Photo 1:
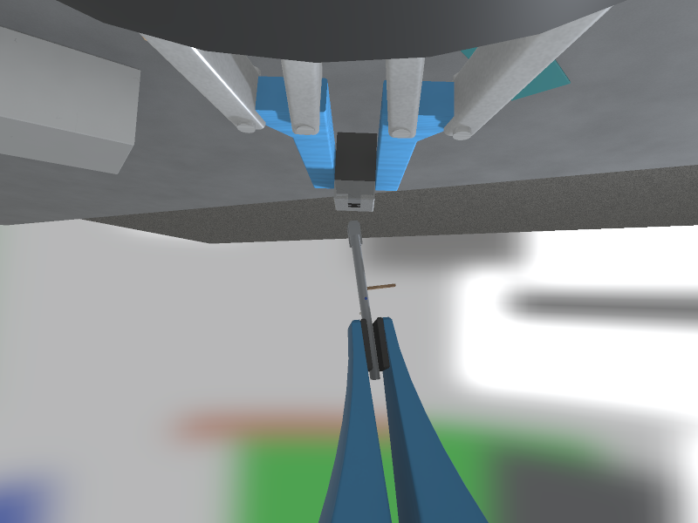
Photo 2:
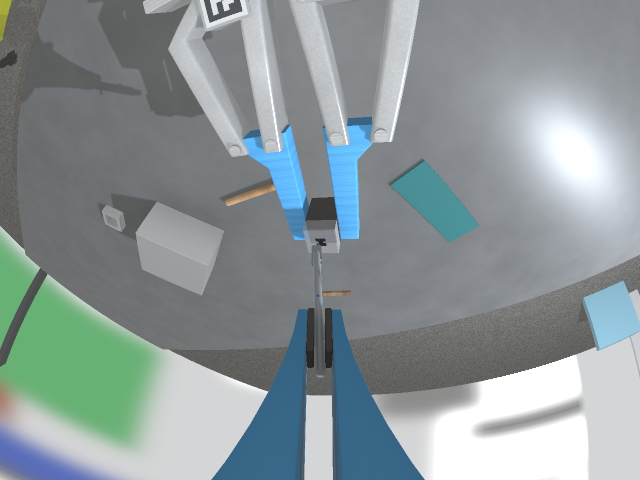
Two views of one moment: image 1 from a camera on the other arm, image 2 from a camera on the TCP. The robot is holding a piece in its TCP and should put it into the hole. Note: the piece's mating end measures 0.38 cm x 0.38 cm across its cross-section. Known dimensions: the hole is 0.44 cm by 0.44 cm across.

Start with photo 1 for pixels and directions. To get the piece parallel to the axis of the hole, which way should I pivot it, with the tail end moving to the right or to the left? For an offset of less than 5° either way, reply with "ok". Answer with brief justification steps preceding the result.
Tip at (352, 221)
50 mm back along its center line: (374, 373)
If it were straight, that would be at (345, 374)
The difference has a component of 28.9 px to the right
At about 3.18 px/mm, that's 28.9 / 3.18 = 9.1 mm
Its tail end leans asin(9.1 / 50) = 10° that way, so its tip points to the left
Answer: left
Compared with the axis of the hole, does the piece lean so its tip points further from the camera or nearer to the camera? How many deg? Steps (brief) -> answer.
If it were straight, the piece would be seen about 74° from end-on
It's seen about 74° from end-on
Its tail end leans 74 - 74 = 0°
Answer: 0°
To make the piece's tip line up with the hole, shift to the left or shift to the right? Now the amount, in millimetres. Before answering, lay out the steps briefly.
Tip at (352, 221), hole at (354, 205)
Gap along the axis ≈ 7.1 mm
Pushed straight in, it lands at (353, 201)
Its miss has a component of 0.7 px to the left
Scale that way ≈ 2.9 px/mm
Offset = 0.7 / 2.9 = 0.2 mm
Answer: 0.2 mm right
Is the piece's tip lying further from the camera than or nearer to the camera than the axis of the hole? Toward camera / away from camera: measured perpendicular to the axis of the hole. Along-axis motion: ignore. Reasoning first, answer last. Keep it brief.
Photo 1: tip at (352, 221), hole at (354, 205)
Photo 2: tip at (316, 247), hole at (320, 242)
Let g be the gap along the axis, d the offset away from photo 1's camera, and s the offset to the right in photo 1
s ≈ -0.3 mm
In photo 1 it looks 5.5 mm out along the axis: 0.95 g + 0.31 d = 5.5
In photo 2 it looks 2.2 mm out along the axis: 0.71 g + 0.68 d - 0.2 s = 2.2
Solving: g = 7.2 mm, d = -4.4 mm
Answer: nearer
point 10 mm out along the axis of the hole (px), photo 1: (352, 233)
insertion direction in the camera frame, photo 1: [0.05, -0.98, 0.18]
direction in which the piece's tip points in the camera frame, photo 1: [-0.13, -0.97, 0.19]
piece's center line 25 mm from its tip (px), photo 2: (317, 298)
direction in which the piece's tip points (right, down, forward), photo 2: [-0.03, -0.67, 0.74]
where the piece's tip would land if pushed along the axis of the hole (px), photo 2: (318, 235)
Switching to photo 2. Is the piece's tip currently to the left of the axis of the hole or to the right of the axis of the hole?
left
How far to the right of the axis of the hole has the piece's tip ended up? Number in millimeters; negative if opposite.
-1.5
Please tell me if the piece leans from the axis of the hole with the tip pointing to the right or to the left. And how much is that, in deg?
10° left
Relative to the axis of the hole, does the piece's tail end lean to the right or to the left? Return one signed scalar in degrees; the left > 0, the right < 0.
-10
